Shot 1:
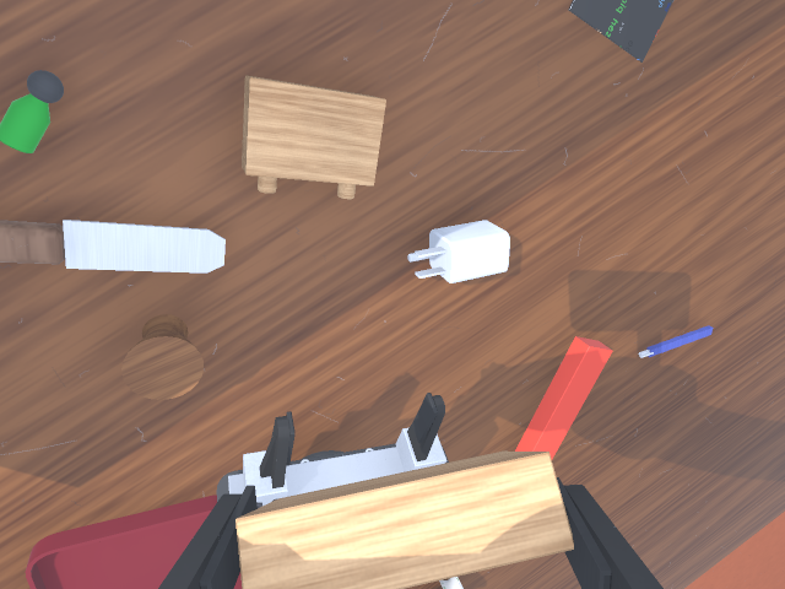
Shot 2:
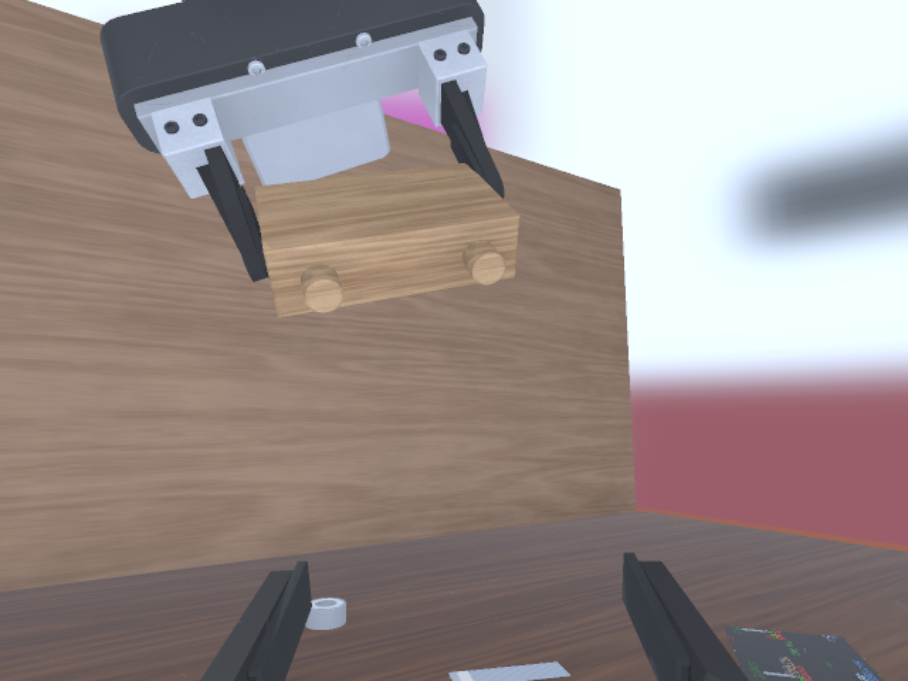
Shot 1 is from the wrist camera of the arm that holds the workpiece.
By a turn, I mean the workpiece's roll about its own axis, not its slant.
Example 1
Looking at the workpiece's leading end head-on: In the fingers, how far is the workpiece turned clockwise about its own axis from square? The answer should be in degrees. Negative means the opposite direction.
10
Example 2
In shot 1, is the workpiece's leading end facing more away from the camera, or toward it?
Away
